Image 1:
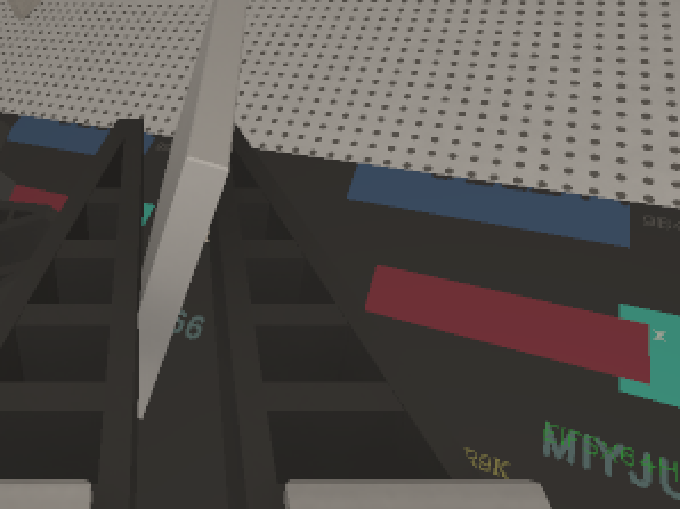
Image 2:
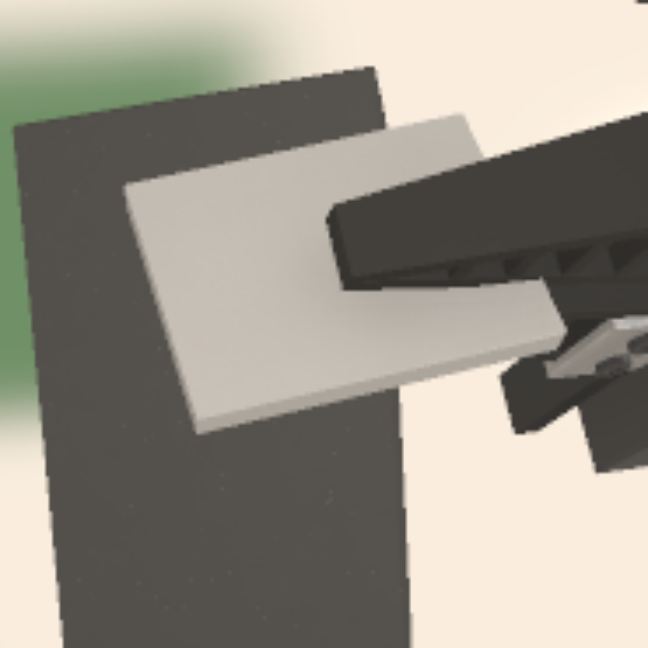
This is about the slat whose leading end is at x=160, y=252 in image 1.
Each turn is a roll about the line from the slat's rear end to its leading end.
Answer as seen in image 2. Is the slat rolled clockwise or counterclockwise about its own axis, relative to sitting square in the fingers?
counterclockwise
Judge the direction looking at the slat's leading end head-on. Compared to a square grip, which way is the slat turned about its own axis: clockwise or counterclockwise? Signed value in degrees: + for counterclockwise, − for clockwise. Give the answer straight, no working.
9.5
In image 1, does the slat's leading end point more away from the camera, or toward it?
away
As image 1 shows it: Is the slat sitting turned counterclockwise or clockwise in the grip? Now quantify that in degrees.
9.5° clockwise
